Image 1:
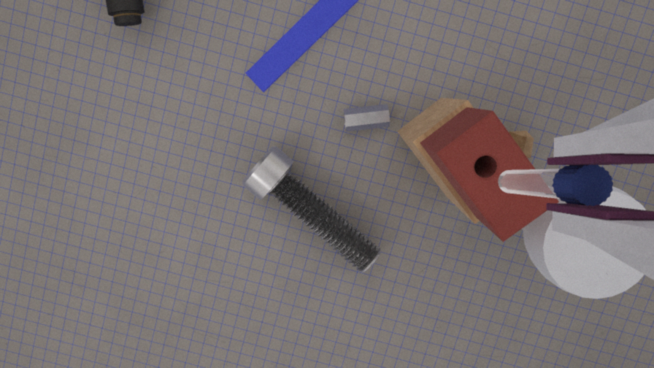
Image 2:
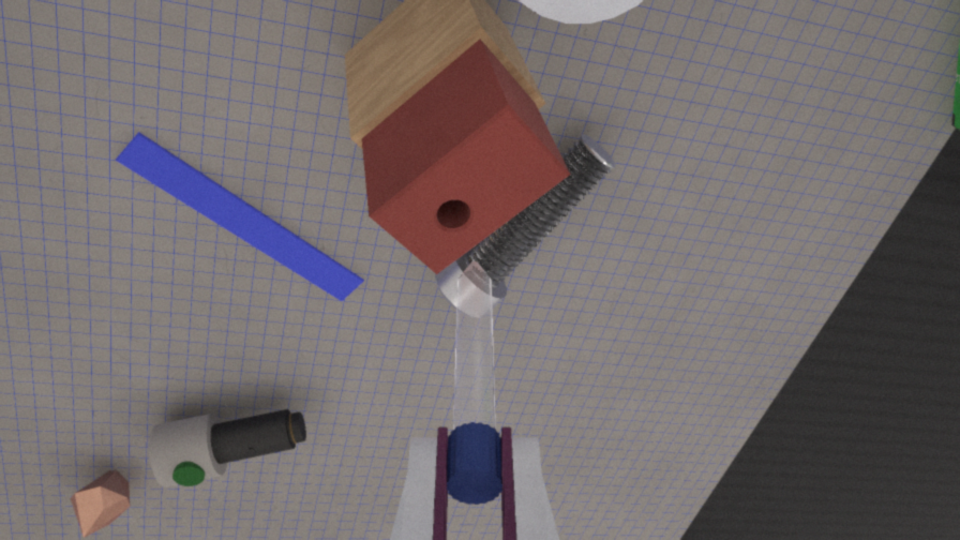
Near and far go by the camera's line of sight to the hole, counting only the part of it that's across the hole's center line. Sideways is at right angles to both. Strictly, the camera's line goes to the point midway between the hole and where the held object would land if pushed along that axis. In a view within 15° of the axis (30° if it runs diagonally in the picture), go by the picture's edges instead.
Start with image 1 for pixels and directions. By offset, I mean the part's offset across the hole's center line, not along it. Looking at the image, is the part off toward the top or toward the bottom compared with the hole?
It's off toward the bottom of the image.
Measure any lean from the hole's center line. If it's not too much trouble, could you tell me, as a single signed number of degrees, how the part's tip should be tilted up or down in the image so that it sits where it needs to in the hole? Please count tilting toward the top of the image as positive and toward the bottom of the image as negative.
+8°
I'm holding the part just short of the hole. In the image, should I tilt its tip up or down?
Up
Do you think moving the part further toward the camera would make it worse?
No
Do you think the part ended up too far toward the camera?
No
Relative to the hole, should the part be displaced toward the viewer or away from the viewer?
Toward the viewer
